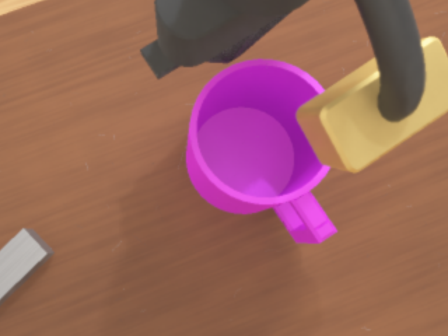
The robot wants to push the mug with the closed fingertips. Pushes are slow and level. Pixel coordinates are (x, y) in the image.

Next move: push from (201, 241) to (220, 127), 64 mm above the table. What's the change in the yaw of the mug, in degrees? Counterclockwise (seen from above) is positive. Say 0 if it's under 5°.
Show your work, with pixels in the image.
In the image, it goes mostly up.
The center of mass is at (255, 156). Projected to the push's height, it's at (264, 146).
The push's line passes left of the center of mass.
Pushing up, left of the center of mass, turns it clockwise.
Answer: -44
